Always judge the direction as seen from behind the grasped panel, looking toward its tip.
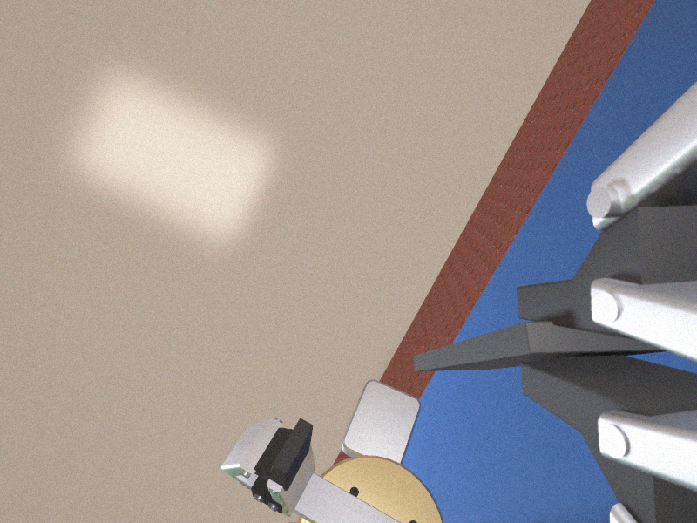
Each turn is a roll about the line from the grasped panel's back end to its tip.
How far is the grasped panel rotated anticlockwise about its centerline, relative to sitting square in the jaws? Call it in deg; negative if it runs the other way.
-3
